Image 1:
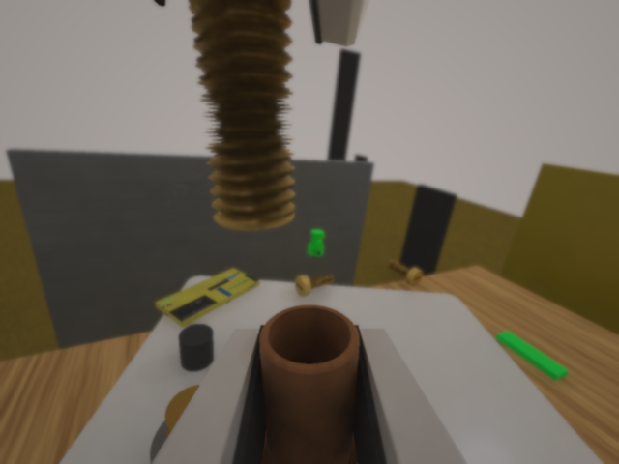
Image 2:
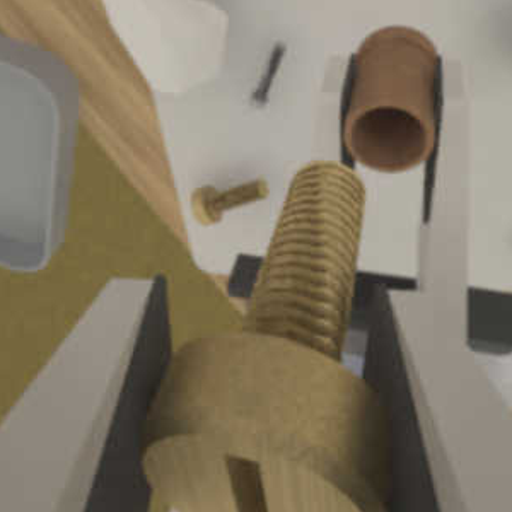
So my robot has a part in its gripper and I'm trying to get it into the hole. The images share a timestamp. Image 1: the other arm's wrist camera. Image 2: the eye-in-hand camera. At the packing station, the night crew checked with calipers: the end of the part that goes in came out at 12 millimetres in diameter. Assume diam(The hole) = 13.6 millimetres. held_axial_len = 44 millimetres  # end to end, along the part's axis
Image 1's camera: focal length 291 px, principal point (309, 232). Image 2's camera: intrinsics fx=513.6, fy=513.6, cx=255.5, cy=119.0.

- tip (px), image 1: (255, 218)
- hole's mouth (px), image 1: (309, 332)
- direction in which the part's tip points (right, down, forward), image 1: [0.00, 0.94, 0.35]
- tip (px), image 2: (328, 189)
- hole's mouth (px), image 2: (387, 138)
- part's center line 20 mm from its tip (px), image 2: (303, 290)
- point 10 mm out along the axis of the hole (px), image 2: (384, 171)
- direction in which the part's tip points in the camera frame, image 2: [0.27, -0.52, 0.81]
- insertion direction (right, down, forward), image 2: [0.27, -0.52, 0.81]
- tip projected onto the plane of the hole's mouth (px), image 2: (344, 125)
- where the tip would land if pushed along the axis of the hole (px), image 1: (262, 323)

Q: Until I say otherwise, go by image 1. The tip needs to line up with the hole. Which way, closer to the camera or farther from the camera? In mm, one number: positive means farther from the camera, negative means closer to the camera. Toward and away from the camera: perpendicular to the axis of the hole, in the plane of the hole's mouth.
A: -3.0

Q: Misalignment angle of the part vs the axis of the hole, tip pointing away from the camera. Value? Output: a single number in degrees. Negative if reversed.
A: 0

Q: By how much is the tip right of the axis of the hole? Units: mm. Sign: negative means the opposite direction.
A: -7.7

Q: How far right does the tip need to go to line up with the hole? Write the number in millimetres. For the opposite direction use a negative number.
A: +7.7
